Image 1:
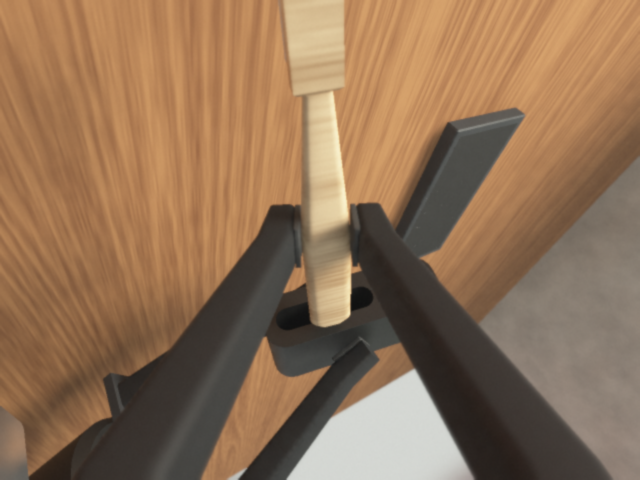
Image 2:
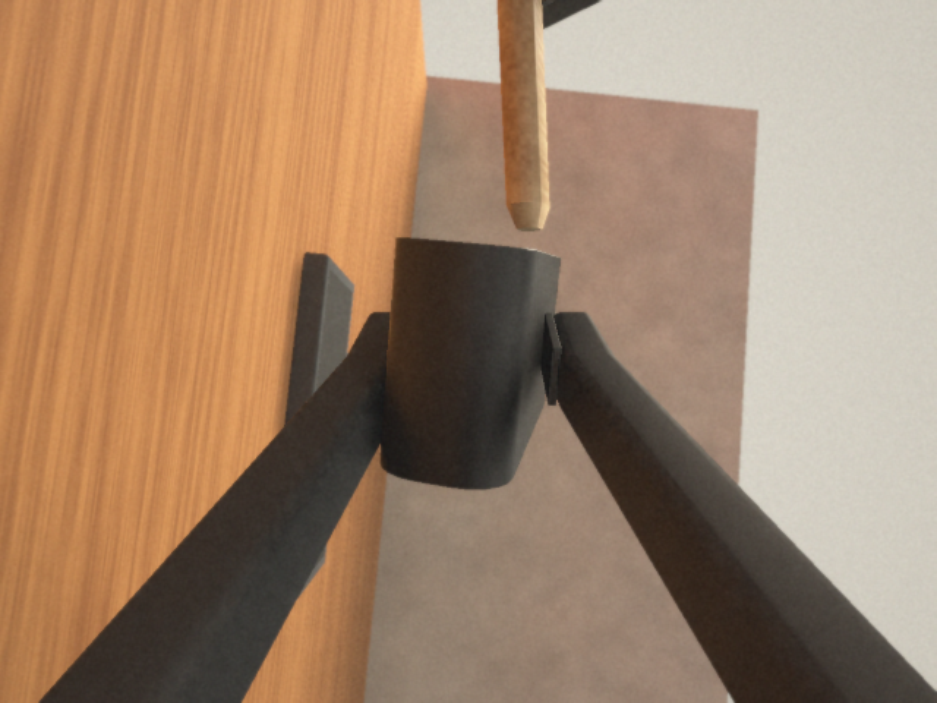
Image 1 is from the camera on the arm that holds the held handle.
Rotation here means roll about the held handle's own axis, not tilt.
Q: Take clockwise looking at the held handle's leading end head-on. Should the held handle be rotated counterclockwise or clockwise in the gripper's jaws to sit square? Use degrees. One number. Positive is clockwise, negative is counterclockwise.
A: -14
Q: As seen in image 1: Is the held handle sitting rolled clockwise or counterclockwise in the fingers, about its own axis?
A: Counterclockwise
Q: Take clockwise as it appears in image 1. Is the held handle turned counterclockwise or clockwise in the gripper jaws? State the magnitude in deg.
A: 14° counterclockwise
